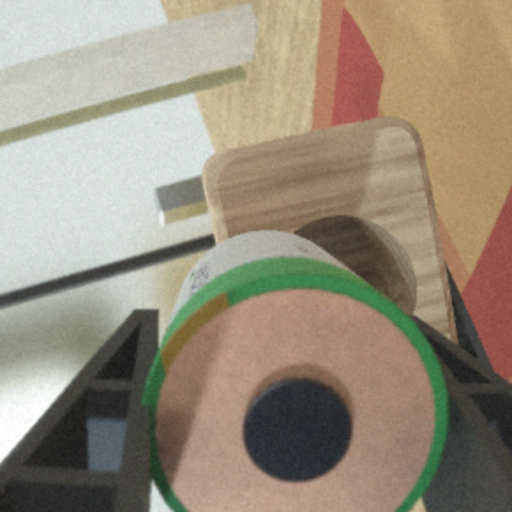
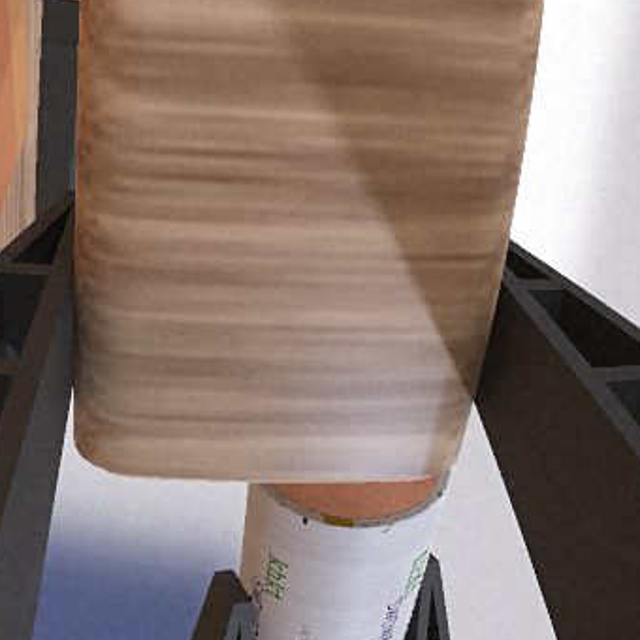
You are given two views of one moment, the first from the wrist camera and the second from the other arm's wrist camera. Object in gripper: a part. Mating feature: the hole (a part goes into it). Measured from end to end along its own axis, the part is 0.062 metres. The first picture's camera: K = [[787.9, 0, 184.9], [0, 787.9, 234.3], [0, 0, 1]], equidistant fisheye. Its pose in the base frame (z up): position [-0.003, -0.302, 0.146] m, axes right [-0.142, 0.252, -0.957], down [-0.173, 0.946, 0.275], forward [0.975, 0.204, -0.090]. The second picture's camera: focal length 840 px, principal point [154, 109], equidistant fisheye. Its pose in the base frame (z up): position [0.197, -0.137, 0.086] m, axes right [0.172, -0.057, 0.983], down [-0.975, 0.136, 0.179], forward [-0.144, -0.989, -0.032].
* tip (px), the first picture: [266, 321]
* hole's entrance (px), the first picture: [340, 295]
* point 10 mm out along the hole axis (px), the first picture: [350, 304]
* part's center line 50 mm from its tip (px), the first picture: [288, 399]
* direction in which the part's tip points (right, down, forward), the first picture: [0.05, -0.08, 1.00]
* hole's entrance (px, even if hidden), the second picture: [260, 356]
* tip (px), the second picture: [351, 457]
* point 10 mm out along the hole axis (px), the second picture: [253, 412]
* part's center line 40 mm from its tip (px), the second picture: [322, 612]
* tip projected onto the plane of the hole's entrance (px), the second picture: [372, 347]
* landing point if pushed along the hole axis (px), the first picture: [256, 299]

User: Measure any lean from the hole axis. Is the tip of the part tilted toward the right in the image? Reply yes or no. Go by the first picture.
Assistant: yes

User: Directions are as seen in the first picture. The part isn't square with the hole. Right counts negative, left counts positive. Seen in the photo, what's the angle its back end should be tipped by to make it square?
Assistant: -2°

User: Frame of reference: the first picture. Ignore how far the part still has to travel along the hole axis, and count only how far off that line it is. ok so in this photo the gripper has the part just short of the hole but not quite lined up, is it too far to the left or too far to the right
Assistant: too far to the left

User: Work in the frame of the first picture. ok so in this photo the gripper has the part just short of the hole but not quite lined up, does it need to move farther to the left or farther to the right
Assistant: farther to the right

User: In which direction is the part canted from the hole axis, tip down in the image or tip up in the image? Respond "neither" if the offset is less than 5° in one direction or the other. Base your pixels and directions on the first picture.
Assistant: neither

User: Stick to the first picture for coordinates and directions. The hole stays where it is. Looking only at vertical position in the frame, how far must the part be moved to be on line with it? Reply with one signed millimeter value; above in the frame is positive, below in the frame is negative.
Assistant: +0.8 mm

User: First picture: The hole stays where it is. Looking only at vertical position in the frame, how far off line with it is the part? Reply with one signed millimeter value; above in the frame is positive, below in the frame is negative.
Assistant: -0.8 mm

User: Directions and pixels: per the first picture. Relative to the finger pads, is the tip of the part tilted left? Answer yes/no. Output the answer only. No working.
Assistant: no

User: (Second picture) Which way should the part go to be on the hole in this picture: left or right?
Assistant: left

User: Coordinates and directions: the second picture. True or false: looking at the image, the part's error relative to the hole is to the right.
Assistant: True
